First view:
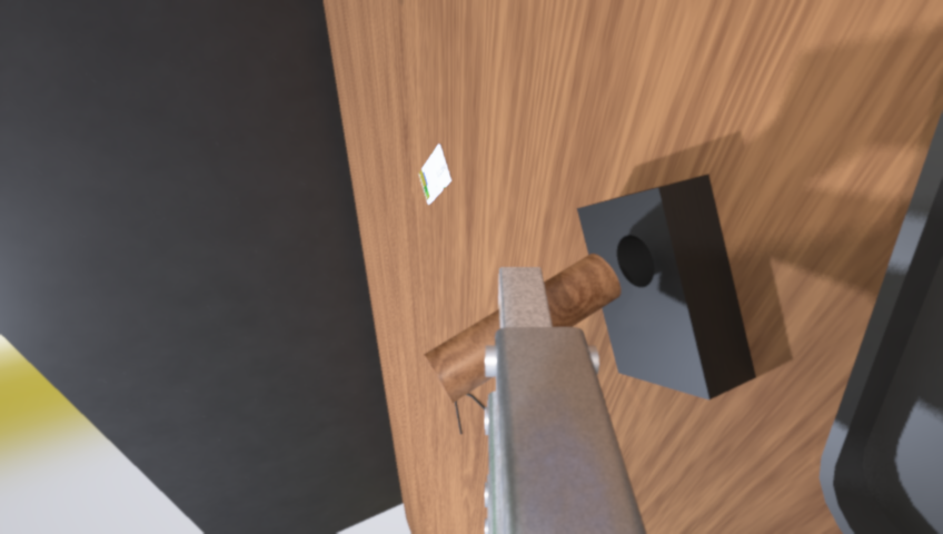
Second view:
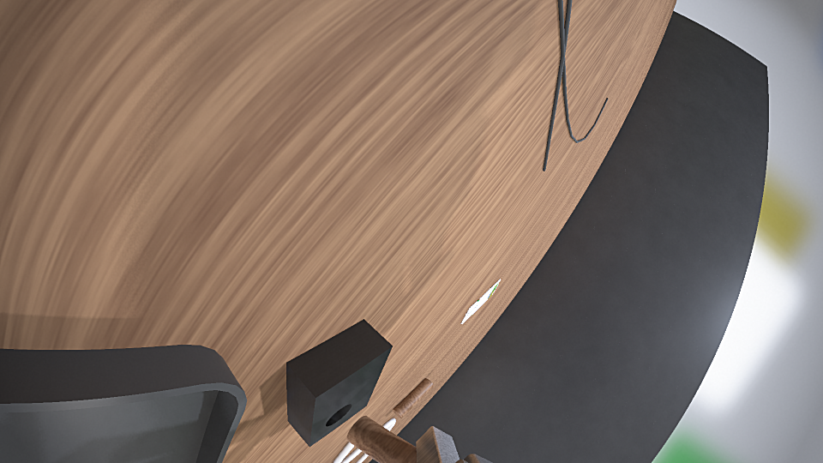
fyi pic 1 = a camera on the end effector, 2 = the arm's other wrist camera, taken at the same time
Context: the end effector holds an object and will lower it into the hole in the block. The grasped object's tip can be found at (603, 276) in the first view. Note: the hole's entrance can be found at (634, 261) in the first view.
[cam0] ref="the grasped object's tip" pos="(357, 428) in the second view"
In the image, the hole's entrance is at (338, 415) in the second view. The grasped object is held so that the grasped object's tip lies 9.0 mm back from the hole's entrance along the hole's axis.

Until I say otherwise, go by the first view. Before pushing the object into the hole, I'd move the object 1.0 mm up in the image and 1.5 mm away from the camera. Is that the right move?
Not yet. That move goes the wrong way. Swing the object's tail end 12 degrees up in the image and 8 degrees towards the camera, pivoting on its leading end. Shift the object 1.0 mm up in the image and 1.5 mm towards the camera. Then guide it straight in.
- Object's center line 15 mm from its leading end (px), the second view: (389, 449)
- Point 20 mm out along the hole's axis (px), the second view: (374, 451)
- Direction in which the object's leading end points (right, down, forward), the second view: [-0.83, -0.30, 0.47]
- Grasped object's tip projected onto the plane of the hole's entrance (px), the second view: (341, 412)
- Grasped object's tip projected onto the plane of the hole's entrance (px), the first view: (632, 266)
